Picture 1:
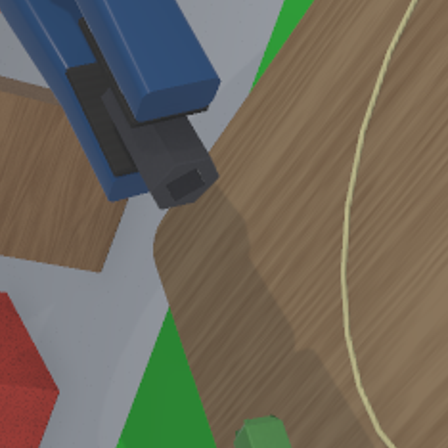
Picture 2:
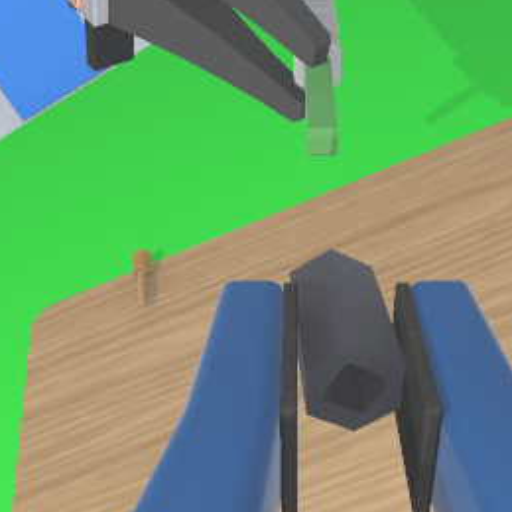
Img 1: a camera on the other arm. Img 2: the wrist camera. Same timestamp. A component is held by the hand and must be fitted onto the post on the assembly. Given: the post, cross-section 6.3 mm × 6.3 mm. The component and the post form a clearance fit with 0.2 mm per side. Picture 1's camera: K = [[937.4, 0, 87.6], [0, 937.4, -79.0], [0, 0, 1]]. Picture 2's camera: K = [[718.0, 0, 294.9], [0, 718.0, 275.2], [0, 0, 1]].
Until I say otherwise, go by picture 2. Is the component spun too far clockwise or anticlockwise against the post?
clockwise

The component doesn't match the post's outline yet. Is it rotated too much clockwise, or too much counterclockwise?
It's rotated too much clockwise.

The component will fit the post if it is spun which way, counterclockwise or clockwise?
counterclockwise

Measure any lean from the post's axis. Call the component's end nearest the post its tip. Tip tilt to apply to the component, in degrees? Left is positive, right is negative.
-6°

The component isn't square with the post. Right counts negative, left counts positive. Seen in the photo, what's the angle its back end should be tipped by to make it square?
6°

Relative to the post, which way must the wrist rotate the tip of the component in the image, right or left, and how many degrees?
Right, 6 degrees

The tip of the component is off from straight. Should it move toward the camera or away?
toward

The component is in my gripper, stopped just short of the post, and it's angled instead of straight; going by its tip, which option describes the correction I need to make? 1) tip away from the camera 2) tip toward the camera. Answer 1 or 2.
2

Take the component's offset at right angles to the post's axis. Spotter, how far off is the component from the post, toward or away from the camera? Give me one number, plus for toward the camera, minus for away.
-2 mm

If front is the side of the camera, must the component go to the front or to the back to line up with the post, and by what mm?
To the front, 2 mm.

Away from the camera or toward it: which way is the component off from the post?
away
